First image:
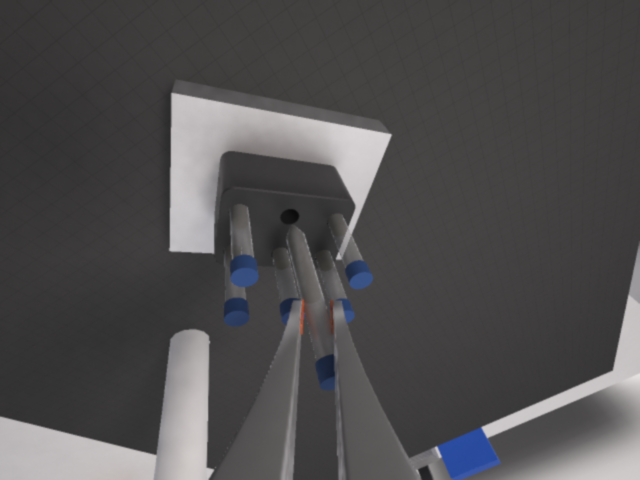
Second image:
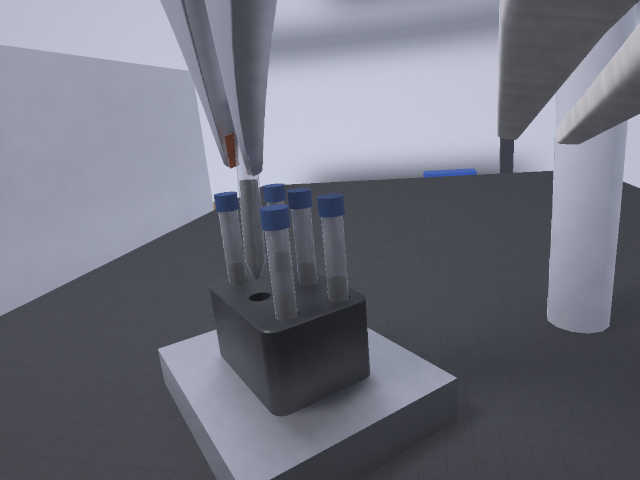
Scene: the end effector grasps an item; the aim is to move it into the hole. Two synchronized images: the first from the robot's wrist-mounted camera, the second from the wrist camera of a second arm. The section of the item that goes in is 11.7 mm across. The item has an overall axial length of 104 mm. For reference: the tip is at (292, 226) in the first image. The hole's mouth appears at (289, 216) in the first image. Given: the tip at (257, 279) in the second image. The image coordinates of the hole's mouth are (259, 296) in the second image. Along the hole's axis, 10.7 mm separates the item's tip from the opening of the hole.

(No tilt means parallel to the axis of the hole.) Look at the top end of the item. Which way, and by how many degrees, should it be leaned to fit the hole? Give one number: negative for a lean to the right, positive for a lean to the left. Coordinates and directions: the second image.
+3°
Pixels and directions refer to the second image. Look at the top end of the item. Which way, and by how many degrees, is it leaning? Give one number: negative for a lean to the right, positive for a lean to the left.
-3°
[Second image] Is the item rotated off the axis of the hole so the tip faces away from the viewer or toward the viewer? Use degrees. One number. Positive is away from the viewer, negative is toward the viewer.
-3
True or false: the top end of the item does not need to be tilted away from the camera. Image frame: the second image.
True
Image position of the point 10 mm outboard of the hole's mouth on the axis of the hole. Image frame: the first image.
(292, 226)
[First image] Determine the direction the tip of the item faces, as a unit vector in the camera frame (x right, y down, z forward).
[-0.24, -0.69, 0.69]
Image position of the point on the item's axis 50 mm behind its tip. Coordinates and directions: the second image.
(249, 193)
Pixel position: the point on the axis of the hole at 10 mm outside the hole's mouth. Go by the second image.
(257, 280)
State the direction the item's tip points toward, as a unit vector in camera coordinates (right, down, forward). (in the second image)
[0.05, 0.98, 0.21]
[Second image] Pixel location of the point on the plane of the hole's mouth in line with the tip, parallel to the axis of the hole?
(259, 296)
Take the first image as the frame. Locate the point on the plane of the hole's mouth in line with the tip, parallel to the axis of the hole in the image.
(289, 216)
